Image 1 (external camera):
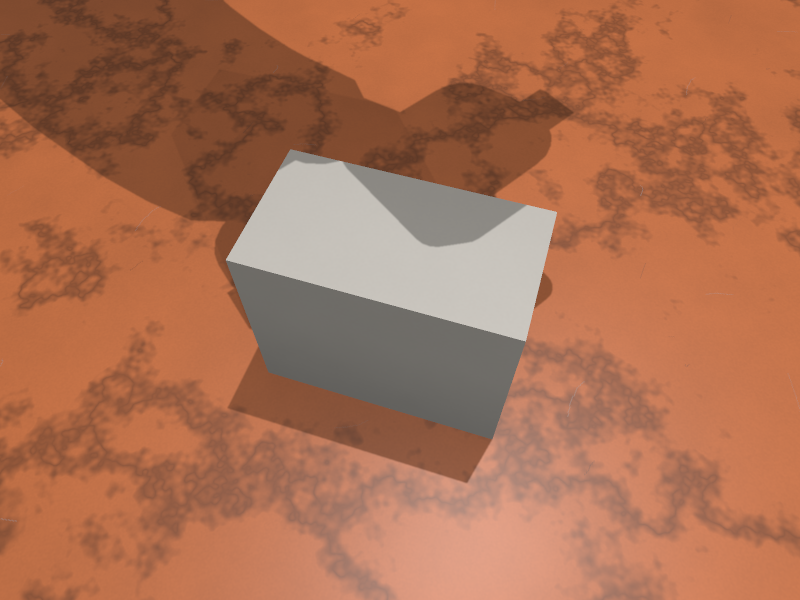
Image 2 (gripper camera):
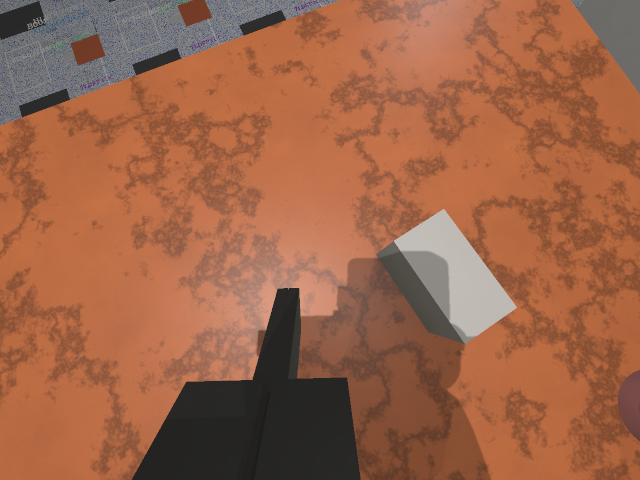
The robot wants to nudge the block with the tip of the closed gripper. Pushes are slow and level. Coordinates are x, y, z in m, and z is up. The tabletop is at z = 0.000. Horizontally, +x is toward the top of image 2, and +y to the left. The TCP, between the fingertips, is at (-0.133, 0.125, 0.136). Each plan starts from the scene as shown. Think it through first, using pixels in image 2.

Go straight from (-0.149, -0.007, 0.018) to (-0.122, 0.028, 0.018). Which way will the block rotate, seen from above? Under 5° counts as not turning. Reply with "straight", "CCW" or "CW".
Center of mass: (435, 276)
Path: (492, 325) to (440, 286)
The line of the push goes through the center of mass.
That leaves almost no lever to turn it.
Answer: straight

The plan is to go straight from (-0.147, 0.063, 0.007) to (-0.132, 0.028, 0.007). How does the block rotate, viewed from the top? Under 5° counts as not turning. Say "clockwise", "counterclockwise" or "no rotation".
Center of mass: (435, 276)
Path: (389, 321) to (435, 300)
Looking along the push, its line passes 0.018 m right of the center of mass.
Pushing on the right turns it counterclockwise.
Answer: counterclockwise

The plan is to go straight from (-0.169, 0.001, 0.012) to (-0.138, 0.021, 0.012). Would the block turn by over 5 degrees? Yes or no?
Center of mass: (435, 276)
Path: (480, 354) to (448, 308)
The line of the push goes through the center of mass.
That leaves almost no lever to turn it.
Answer: No

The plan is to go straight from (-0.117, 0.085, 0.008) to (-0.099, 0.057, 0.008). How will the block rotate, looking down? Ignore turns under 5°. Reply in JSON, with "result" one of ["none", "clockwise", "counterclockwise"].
Center of mass: (435, 276)
Path: (359, 279) to (395, 256)
Looking along the push, its line passes 0.026 m left of the center of mass.
Pushing on the left turns it clockwise.
Answer: {"result": "clockwise"}

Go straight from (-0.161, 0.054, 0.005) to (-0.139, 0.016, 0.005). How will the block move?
Center of mass: (435, 276)
Path: (402, 339) to (450, 309)
Looking along the push, its line passes 0.030 m right of the center of mass.
Pushing on the right turns it counterclockwise.
Answer: It slides, and turns counterclockwise by about 35° (seen from above).
